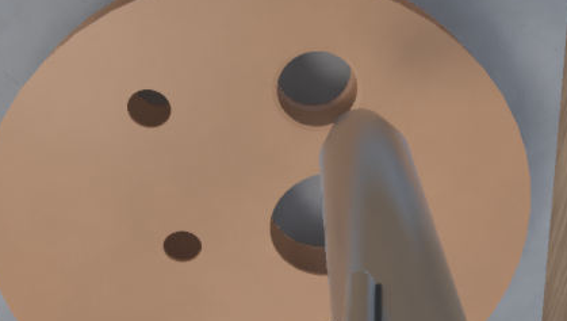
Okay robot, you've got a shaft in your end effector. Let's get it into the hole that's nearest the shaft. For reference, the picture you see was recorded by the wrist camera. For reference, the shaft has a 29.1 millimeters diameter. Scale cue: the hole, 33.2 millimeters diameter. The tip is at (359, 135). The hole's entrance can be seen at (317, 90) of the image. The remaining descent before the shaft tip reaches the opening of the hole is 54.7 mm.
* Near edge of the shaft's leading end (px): (353, 109)
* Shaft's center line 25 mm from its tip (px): (367, 172)
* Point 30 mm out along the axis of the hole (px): (324, 120)
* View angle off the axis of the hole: 22 deg
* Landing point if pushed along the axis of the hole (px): (341, 78)
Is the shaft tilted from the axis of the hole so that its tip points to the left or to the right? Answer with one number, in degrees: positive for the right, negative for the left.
3
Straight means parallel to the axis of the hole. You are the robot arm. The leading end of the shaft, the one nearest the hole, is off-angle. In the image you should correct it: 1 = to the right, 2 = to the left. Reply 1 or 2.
2
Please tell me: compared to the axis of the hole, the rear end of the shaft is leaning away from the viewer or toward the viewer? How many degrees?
Away, 1 deg
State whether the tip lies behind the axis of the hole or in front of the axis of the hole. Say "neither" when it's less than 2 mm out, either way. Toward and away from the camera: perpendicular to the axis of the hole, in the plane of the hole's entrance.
In front
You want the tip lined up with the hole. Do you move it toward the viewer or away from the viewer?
Away
